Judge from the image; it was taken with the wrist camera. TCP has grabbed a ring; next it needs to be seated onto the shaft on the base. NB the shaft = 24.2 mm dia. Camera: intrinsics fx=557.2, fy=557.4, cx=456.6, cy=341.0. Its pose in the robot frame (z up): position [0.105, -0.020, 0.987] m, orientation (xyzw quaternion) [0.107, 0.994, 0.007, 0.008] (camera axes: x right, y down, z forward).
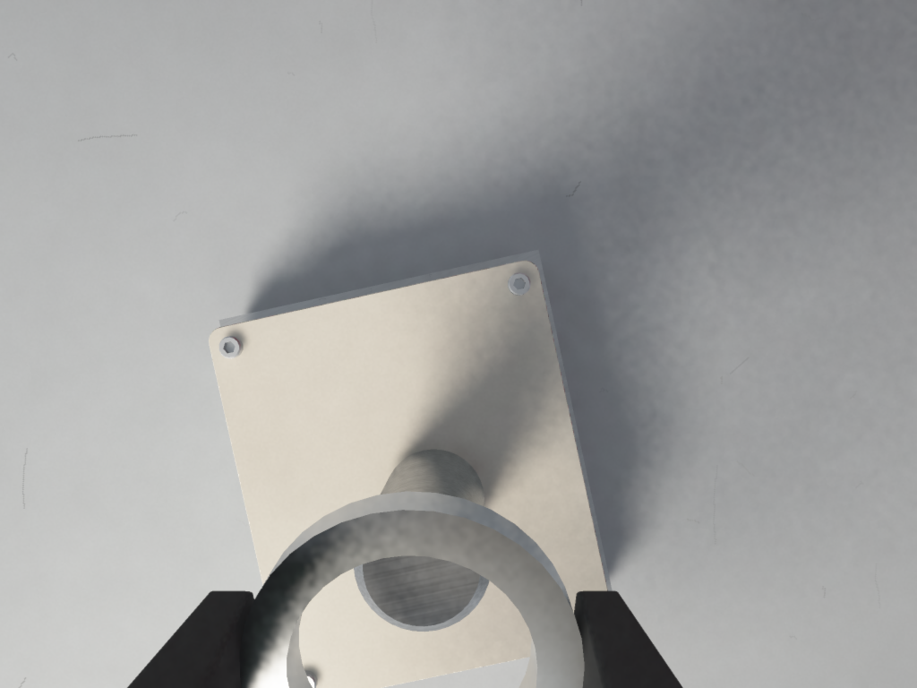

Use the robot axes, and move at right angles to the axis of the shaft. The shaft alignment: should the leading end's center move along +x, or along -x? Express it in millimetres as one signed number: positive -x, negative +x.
1

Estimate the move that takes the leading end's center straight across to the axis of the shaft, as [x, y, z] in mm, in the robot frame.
[-1.2, -5.6, 0.0]

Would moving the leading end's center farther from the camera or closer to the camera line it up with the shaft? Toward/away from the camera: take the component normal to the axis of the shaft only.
closer

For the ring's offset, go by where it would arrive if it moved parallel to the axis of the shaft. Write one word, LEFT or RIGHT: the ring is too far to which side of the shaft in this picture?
RIGHT

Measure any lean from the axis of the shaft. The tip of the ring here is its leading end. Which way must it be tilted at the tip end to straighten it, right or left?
right

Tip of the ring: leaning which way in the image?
Left

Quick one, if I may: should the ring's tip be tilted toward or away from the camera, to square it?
Away

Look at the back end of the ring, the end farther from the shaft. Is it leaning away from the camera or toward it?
Away

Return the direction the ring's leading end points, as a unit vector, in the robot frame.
[-0.02, -0.13, -0.99]
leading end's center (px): (415, 642)
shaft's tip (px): (421, 567)
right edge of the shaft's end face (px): (479, 578)
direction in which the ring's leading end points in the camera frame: [0.00, -0.15, 0.99]
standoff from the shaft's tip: 13 mm
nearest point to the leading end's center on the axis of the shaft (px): (414, 603)
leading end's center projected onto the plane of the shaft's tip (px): (421, 601)
